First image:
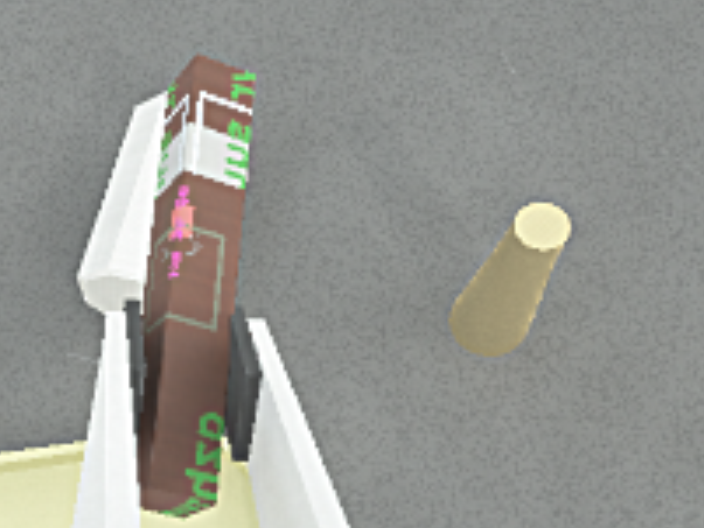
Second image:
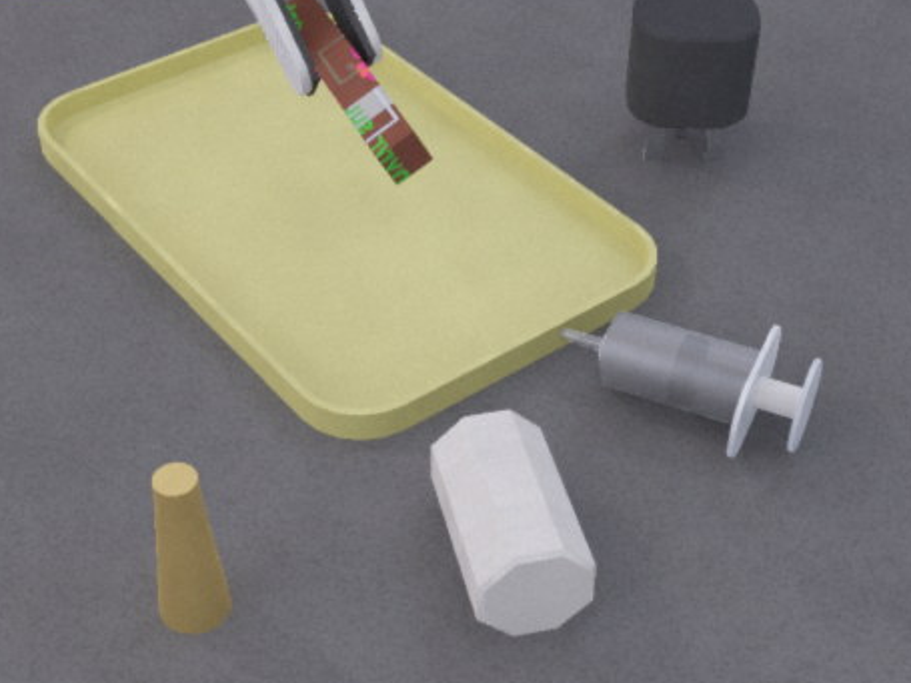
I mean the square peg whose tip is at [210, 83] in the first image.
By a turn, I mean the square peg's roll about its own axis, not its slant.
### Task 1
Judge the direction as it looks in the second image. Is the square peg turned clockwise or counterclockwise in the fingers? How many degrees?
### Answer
counterclockwise, 19.5 deg

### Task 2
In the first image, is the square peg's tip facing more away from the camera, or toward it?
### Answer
away
